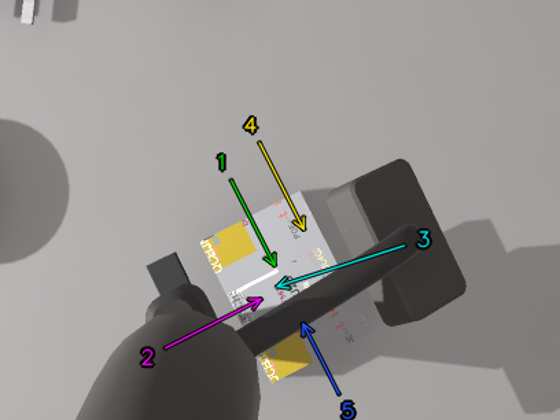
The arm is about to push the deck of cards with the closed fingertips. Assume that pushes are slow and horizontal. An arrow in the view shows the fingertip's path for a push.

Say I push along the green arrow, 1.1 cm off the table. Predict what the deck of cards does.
It slides along with almost no turn.
